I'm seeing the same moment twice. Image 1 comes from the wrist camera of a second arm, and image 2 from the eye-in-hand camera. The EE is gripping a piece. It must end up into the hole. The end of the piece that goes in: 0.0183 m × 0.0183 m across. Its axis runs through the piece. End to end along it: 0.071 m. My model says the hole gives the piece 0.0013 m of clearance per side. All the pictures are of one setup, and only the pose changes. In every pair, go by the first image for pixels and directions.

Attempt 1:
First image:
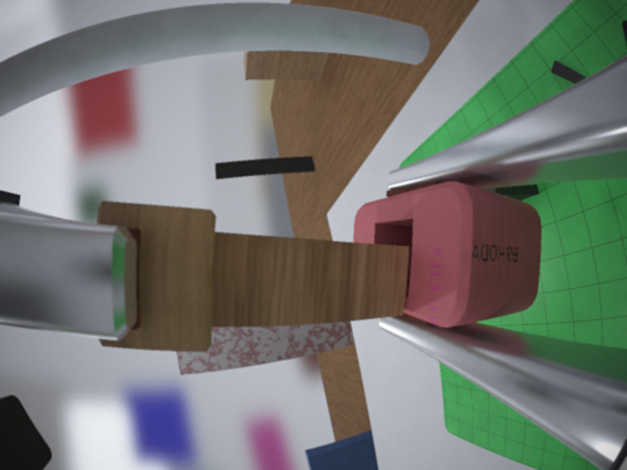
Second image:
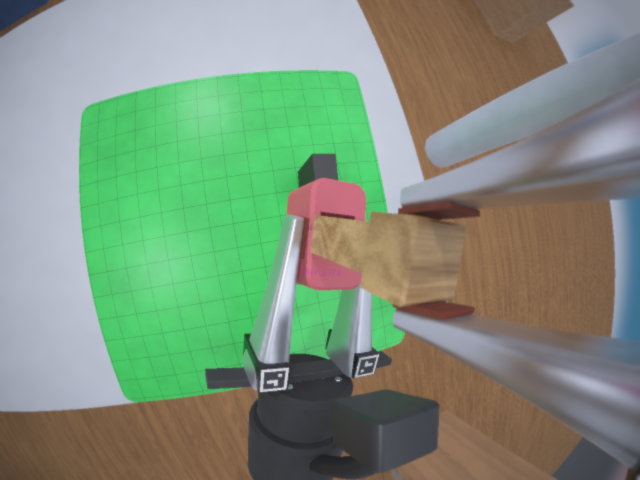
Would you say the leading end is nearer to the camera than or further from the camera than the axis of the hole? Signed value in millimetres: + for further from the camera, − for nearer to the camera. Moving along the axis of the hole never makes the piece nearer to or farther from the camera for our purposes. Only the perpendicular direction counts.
-1
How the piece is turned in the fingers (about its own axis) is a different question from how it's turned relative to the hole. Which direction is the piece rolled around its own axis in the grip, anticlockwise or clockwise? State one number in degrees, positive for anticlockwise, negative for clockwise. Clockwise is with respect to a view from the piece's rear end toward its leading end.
0

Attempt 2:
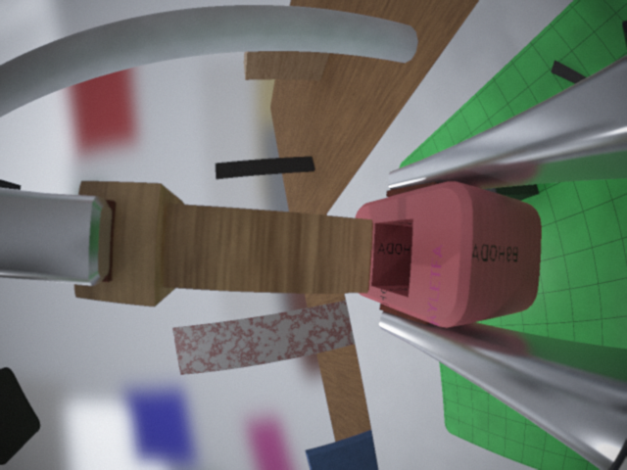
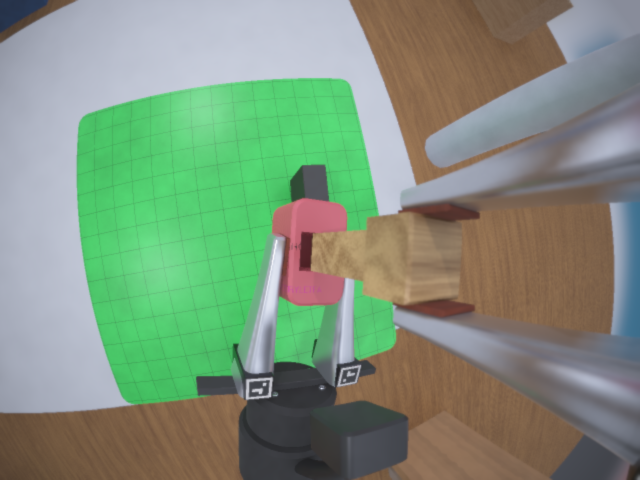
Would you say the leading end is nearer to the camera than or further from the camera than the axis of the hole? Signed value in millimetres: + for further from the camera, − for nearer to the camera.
0
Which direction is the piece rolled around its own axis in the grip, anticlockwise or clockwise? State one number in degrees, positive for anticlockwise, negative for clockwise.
0

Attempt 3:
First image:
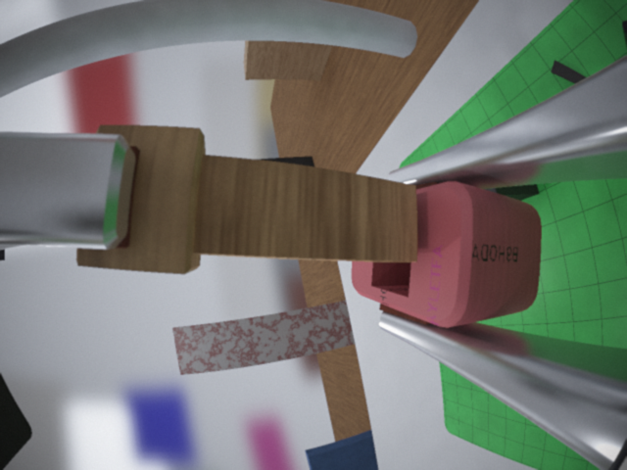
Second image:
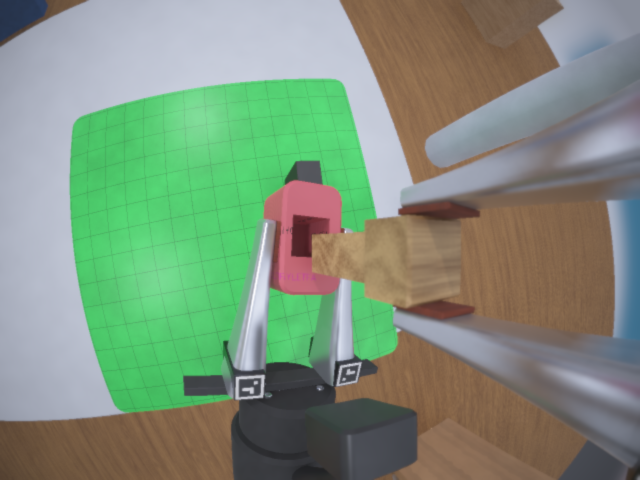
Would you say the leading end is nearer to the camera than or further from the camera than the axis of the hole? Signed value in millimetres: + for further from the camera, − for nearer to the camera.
-8
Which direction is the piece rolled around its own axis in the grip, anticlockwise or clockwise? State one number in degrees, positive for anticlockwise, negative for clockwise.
4

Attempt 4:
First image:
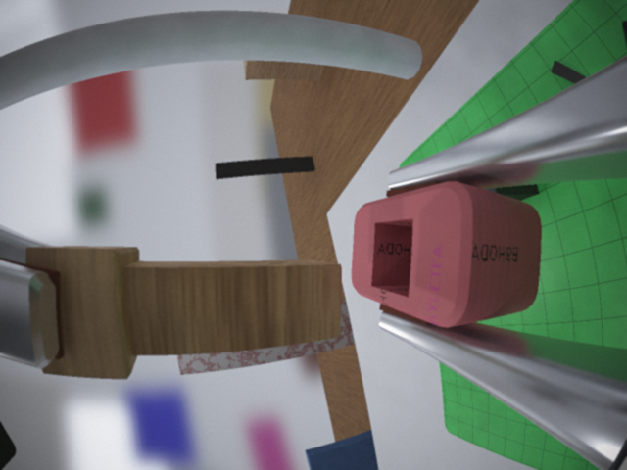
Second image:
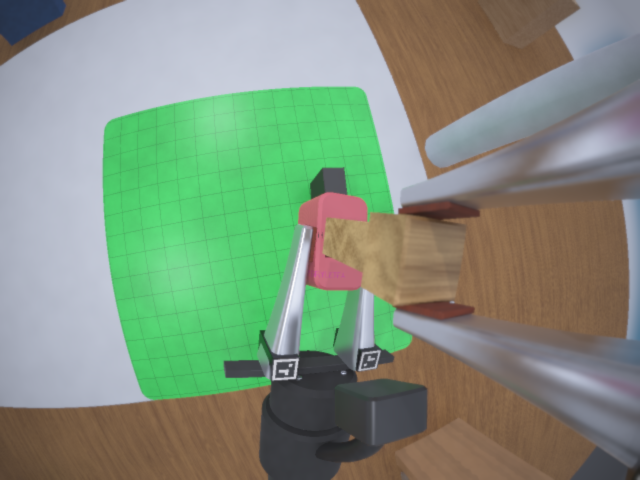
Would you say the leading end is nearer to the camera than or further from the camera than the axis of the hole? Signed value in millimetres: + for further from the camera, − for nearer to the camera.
2
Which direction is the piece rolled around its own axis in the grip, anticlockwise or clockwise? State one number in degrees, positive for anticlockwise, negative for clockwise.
0

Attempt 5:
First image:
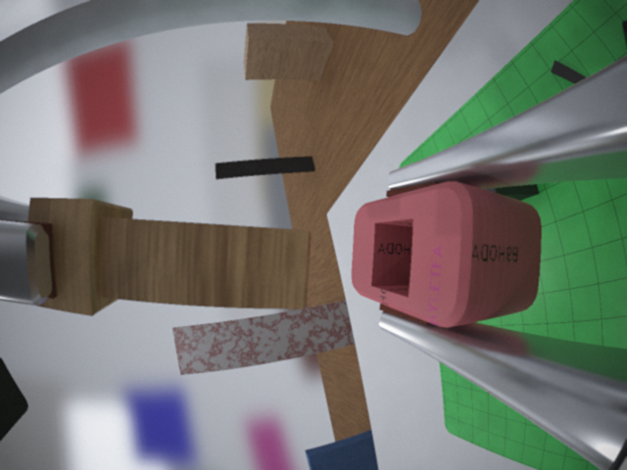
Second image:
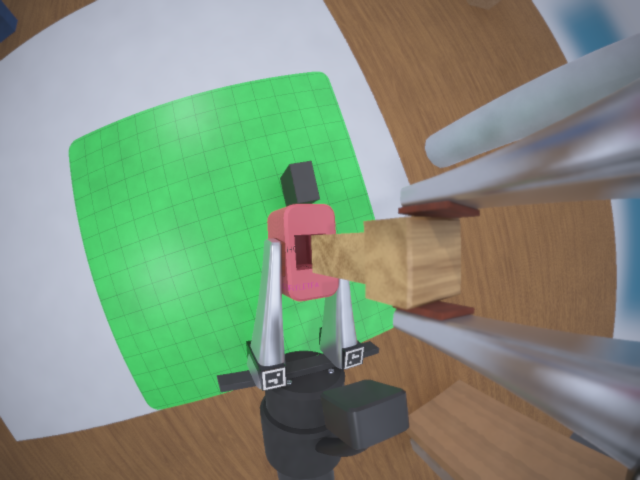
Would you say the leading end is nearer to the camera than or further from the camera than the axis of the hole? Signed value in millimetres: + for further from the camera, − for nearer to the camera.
1
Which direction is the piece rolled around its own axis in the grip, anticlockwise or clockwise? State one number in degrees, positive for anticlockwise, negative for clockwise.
6
